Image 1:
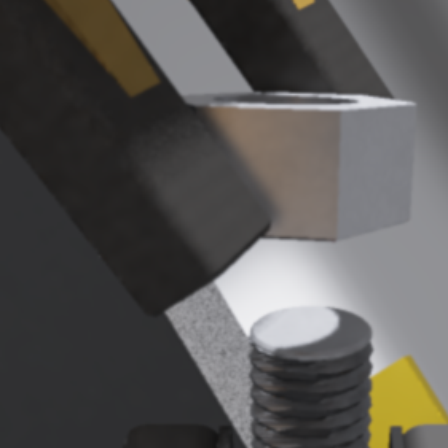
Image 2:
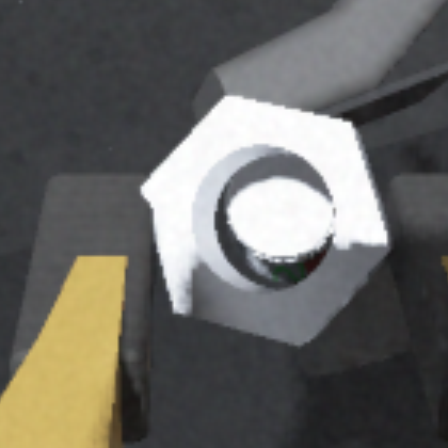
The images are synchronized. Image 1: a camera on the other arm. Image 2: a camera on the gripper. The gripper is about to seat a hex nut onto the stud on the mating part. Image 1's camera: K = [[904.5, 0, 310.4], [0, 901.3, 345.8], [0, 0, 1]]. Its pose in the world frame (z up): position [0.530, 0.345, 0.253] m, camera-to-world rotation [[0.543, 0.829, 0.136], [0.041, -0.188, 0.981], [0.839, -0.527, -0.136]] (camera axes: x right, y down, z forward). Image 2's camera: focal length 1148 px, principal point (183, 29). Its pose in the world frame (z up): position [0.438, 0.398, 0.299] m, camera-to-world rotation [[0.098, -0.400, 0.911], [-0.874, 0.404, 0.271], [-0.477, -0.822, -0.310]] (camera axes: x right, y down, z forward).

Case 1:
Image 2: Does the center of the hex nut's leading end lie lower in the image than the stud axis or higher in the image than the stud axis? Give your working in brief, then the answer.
Leading end at (279, 220), stud at (280, 203)
Gap along the axis ≈ 10.5 mm
Pushed straight on, it lands at (284, 225)
Its miss has a component of 23.0 px toward the bottom of the picture
Scale that way ≈ 9.77 px/mm
Offset = 23.0 / 9.77 = 2.4 mm
Answer: Lower
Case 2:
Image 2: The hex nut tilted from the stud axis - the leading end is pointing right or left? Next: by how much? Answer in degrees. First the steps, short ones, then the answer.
Leading end at (279, 220)
10 mm back along its center line: (262, 217)
If it were straight, that would be at (274, 214)
The difference has a component of 11.5 px left
At about 11.64 px/mm, that's 11.5 / 11.64 = 1.0 mm
Its tail end leans asin(1.0 / 10) = 6° that way, so its leading end points right
Answer: Right, 6 degrees
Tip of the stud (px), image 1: (310, 327)
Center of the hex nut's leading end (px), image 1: (285, 217)
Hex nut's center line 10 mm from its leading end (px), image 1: (286, 102)
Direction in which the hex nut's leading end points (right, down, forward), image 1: [-0.02, 0.95, 0.32]
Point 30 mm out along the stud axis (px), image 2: (263, 177)
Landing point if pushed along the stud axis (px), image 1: (286, 324)
